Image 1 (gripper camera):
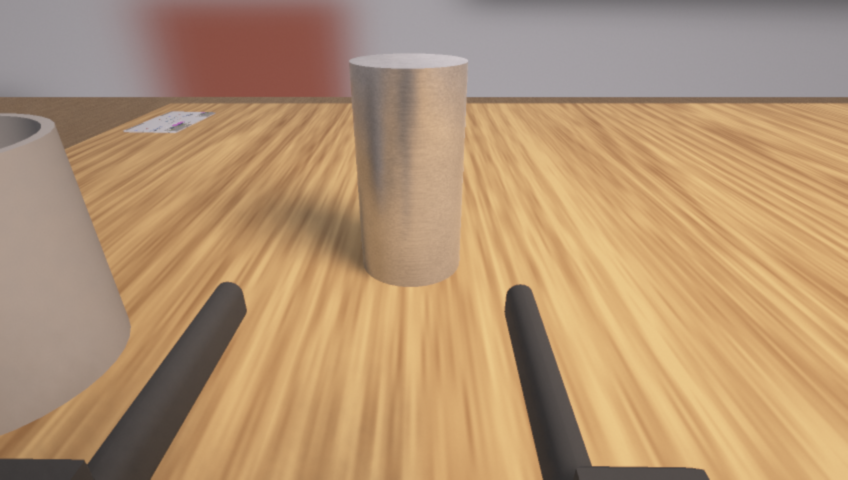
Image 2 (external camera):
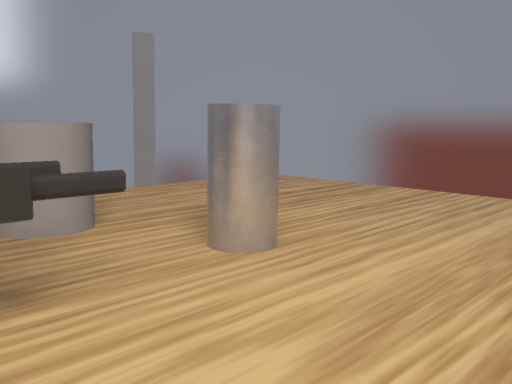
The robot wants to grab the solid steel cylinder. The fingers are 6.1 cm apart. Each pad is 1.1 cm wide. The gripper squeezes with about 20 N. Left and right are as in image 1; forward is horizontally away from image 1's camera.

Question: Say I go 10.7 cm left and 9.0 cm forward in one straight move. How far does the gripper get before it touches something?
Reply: About 8.5 cm
